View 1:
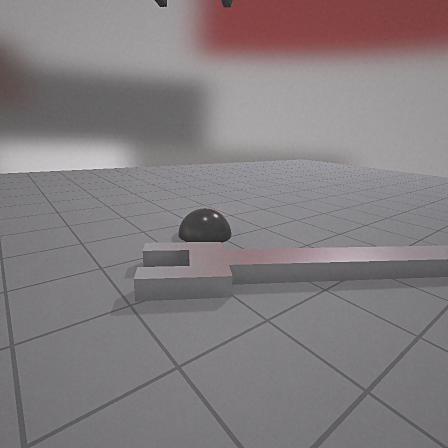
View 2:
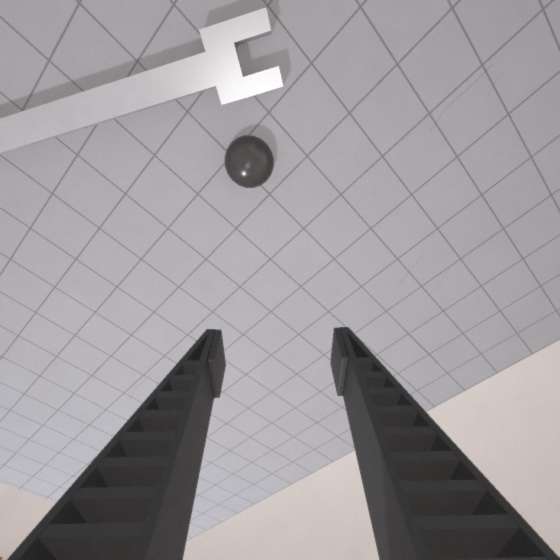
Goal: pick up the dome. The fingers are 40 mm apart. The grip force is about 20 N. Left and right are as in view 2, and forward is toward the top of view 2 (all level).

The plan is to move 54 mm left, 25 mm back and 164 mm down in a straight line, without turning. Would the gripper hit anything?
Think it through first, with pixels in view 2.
Path of the gripper's tip: (277, 346) to (215, 243)
Height above the table: 151 mm to -13 mm
After 161 mm, a finger hits the table at (241, 237).
Answer: Yes
